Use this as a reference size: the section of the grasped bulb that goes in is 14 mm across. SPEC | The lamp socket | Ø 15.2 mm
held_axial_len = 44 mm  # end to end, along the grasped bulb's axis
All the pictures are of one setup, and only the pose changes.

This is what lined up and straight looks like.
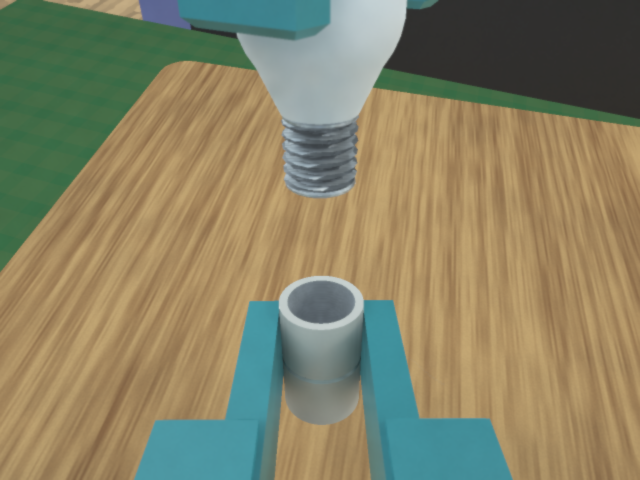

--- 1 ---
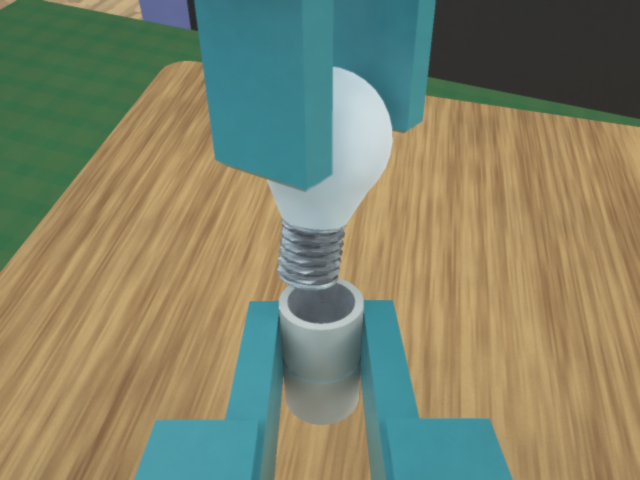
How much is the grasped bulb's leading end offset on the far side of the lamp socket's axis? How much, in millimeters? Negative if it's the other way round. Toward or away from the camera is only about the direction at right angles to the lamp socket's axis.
2.6
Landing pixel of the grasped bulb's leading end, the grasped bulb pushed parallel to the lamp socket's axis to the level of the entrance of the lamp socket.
(308, 293)

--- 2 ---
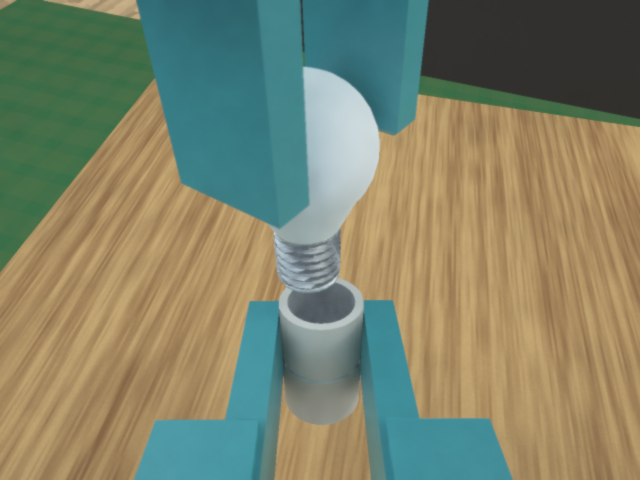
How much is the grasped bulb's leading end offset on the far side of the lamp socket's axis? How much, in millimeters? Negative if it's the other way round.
1.9
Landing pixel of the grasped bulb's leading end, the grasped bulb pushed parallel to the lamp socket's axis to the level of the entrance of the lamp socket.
(309, 295)

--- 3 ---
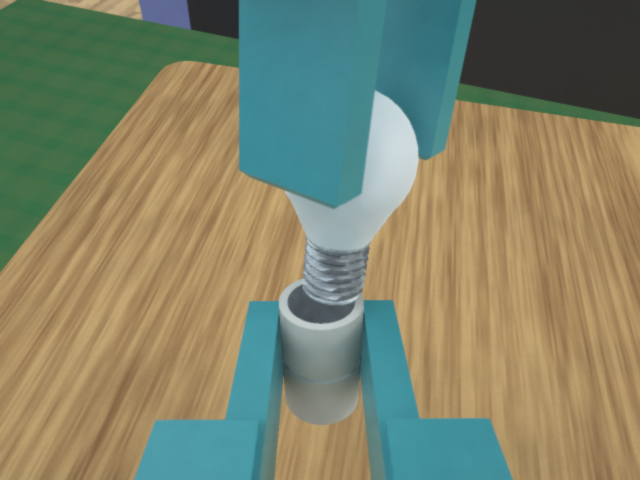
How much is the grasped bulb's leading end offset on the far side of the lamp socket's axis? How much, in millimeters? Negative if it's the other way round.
2.2
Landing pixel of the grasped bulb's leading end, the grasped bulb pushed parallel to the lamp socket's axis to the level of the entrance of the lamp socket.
(332, 294)

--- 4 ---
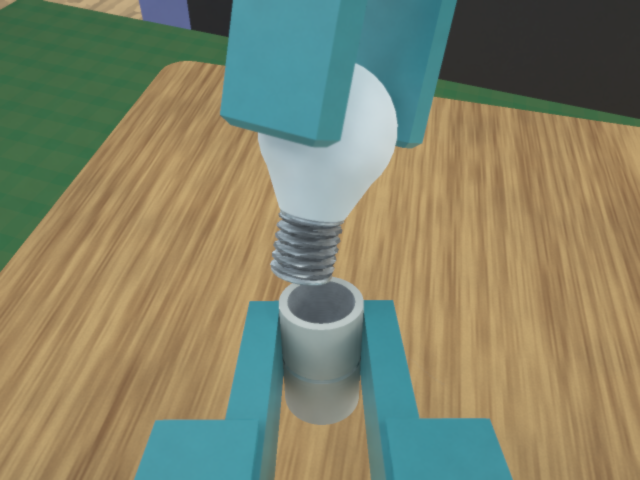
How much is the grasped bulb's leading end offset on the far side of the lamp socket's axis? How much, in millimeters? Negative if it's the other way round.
0.6
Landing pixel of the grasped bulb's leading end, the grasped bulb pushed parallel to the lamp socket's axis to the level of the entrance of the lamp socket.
(302, 299)
